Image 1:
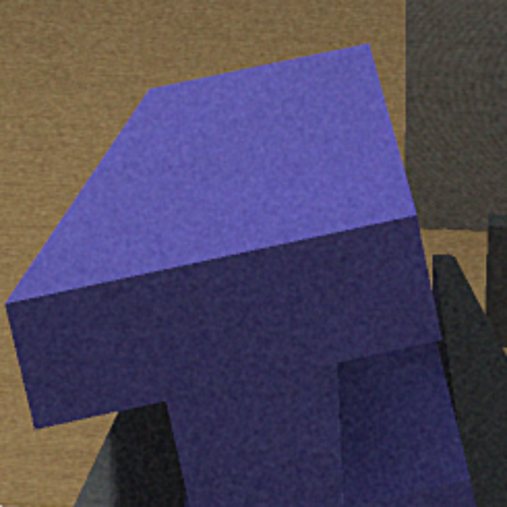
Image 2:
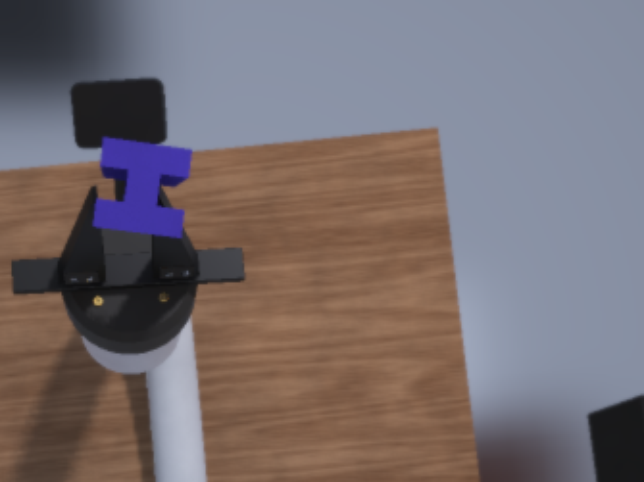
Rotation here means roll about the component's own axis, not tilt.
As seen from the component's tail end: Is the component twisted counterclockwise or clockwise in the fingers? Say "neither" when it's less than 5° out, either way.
counterclockwise

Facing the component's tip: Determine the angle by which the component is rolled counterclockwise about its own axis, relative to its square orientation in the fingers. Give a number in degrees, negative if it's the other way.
-10.5

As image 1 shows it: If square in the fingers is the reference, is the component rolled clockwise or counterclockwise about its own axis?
counterclockwise

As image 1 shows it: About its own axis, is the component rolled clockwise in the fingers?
no
